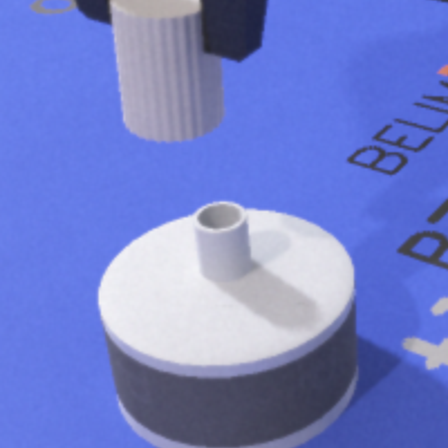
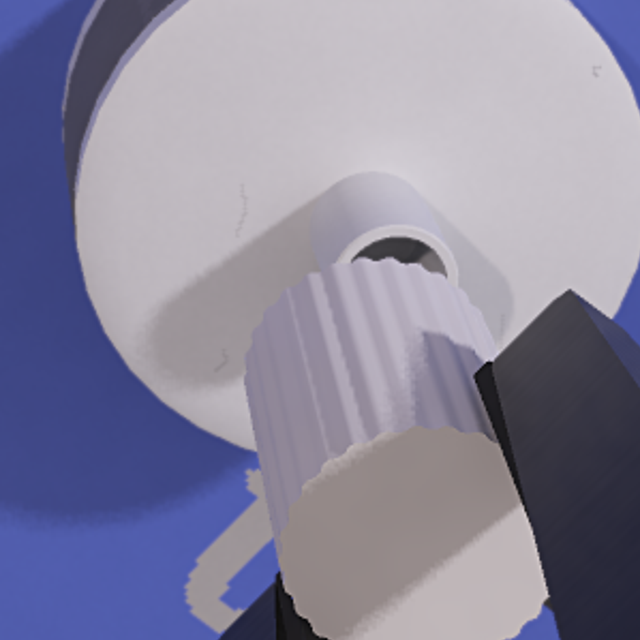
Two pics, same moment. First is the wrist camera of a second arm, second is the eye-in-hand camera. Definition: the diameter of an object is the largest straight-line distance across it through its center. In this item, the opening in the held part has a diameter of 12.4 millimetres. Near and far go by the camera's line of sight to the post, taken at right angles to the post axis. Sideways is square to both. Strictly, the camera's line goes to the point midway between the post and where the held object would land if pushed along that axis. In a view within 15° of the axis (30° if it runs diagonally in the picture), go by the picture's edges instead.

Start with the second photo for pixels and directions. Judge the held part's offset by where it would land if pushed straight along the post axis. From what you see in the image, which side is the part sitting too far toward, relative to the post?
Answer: The left

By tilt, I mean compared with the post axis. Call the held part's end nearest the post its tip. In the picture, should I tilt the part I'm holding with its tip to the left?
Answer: Yes

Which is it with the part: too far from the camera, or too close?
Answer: Too close to the camera, 8.5 mm.

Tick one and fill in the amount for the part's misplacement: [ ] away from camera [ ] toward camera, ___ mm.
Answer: Toward camera, 8.5 mm
